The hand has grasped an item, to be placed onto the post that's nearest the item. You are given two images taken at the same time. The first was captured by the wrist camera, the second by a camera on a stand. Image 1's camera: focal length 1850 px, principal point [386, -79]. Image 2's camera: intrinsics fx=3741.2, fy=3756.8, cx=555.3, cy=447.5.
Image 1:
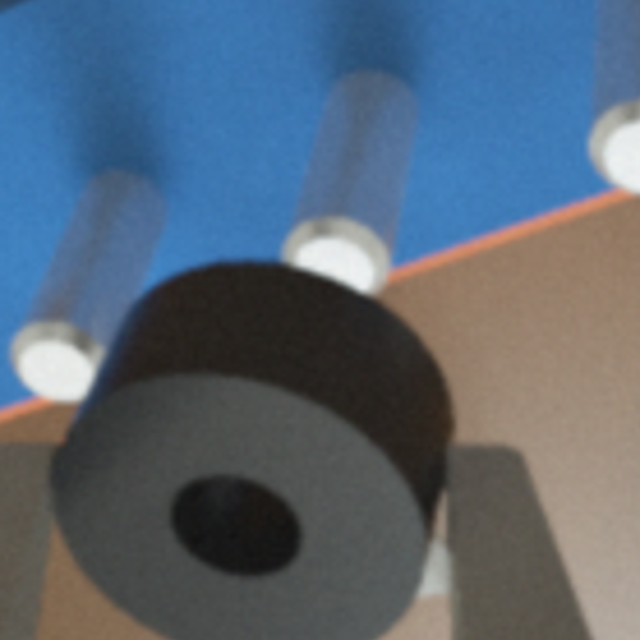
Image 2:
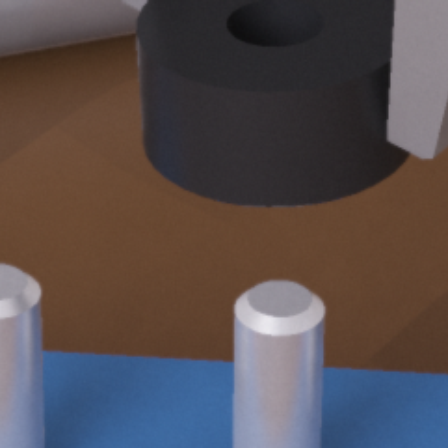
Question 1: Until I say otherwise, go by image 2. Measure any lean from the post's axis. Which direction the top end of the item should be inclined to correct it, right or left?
It should be inclined to the right.
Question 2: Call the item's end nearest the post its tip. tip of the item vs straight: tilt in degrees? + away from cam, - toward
-2°
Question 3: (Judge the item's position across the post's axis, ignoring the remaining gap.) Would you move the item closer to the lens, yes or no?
Yes
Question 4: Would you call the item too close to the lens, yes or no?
No
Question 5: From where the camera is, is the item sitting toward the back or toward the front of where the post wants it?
back
